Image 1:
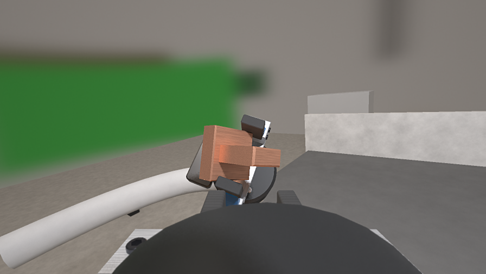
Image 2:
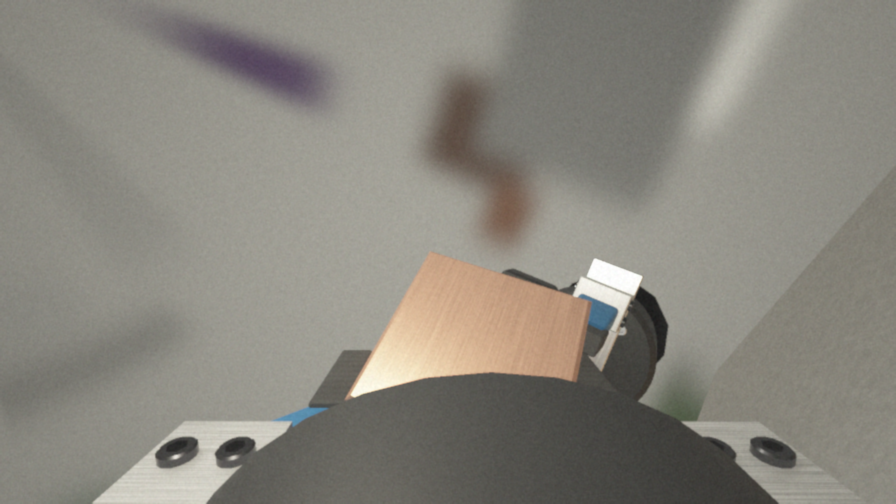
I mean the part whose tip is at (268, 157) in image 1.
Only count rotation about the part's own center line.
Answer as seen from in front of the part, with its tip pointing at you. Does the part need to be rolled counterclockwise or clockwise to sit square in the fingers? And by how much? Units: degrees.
Clockwise, 22 degrees
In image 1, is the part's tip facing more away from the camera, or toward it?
Toward
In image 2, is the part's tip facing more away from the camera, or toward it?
Away
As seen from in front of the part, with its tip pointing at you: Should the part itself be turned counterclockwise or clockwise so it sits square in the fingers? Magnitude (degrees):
Clockwise, 22 degrees
